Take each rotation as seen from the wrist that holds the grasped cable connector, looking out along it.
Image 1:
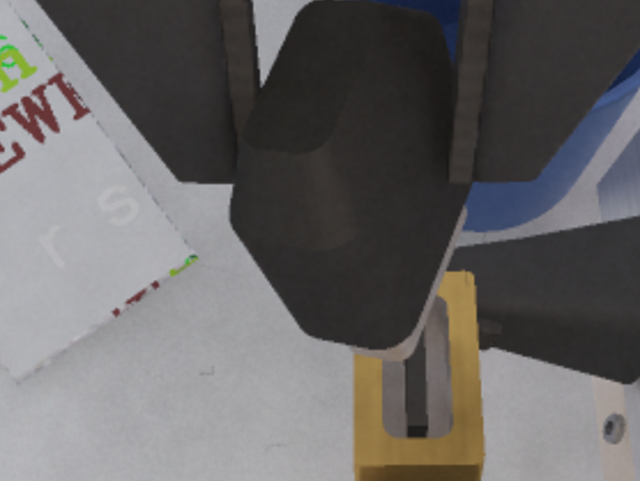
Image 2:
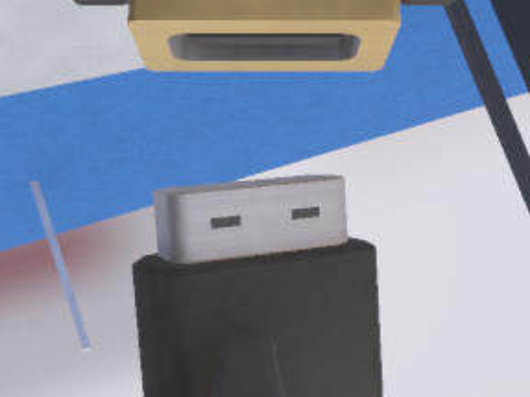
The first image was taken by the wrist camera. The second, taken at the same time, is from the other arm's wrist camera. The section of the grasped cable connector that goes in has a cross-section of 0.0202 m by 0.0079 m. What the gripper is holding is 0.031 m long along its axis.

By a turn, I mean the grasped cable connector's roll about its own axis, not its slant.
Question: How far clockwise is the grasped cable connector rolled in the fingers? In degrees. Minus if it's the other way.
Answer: 22
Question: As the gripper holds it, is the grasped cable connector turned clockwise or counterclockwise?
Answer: Clockwise
